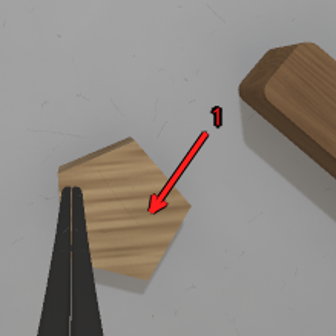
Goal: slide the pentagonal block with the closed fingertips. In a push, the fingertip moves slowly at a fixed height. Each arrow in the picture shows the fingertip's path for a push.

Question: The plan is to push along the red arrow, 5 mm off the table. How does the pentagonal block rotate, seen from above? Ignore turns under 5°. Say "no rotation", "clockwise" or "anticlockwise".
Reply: clockwise
